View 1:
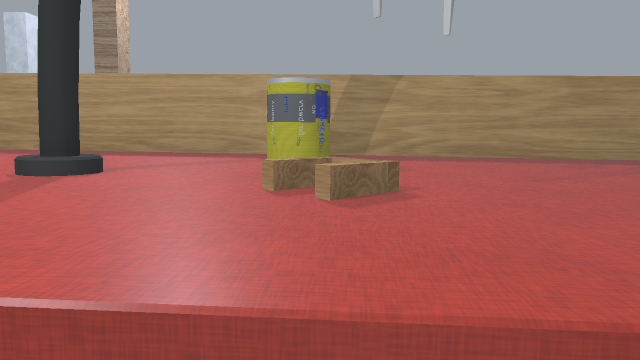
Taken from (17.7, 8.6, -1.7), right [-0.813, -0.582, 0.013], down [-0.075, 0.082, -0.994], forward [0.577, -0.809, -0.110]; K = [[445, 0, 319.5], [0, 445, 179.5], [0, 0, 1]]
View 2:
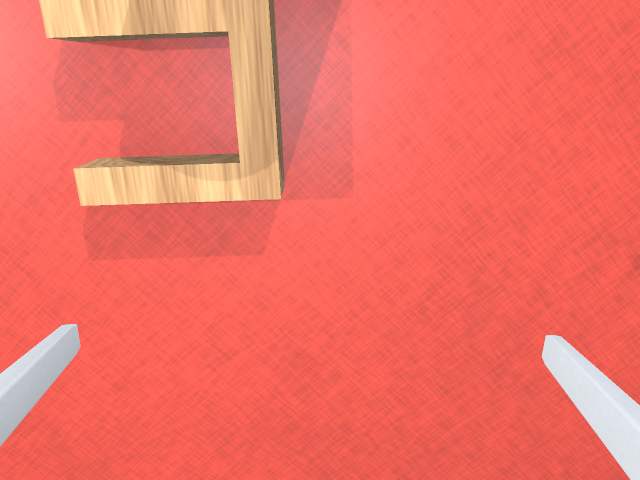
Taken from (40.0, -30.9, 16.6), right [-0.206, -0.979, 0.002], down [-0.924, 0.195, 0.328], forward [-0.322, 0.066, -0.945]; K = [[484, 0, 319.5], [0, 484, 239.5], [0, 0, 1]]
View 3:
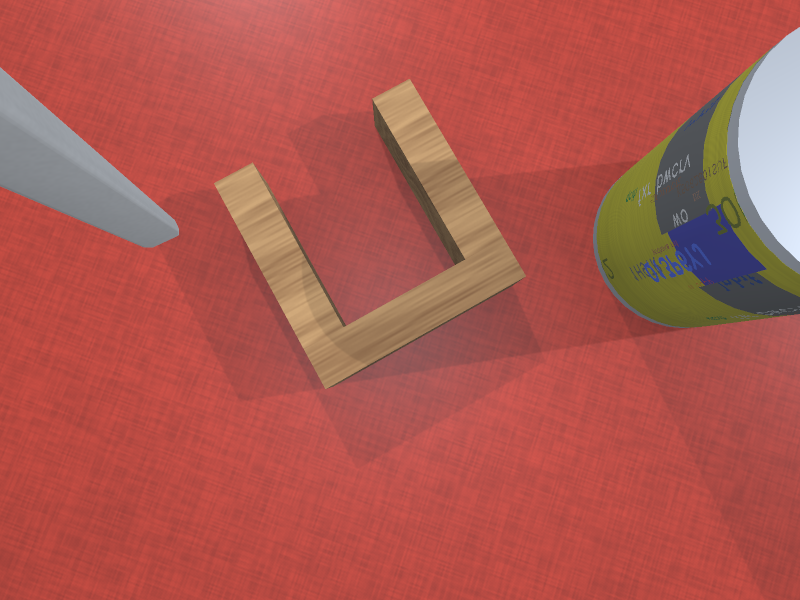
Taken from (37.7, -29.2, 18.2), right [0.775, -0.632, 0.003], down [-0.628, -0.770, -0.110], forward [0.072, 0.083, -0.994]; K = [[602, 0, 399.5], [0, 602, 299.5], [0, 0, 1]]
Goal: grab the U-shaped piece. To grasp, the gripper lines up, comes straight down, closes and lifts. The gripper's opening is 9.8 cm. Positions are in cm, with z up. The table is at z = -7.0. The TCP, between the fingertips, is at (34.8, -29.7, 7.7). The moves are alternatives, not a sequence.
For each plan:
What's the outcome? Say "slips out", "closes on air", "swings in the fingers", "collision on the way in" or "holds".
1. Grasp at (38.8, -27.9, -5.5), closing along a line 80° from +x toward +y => holds
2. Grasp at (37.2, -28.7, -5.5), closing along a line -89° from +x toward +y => collision on the way in
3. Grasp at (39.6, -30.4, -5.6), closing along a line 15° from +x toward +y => slips out
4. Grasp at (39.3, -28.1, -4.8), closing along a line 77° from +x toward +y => holds
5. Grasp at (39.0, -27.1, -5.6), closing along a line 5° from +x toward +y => collision on the way in
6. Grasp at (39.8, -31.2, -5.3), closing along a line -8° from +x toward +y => closes on air
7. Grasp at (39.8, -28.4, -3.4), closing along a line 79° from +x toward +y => closes on air
